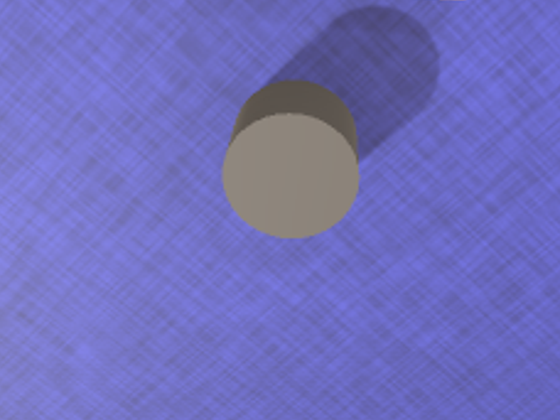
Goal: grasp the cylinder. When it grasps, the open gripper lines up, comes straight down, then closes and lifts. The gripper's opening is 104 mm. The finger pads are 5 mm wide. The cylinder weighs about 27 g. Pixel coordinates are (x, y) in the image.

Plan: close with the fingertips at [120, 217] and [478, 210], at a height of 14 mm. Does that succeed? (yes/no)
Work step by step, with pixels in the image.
Way in: clear.
The fingers overlap it by 13 mm from their tips.
They meet a corner or a slope.
That's too steep for friction to hold.
Answer: no
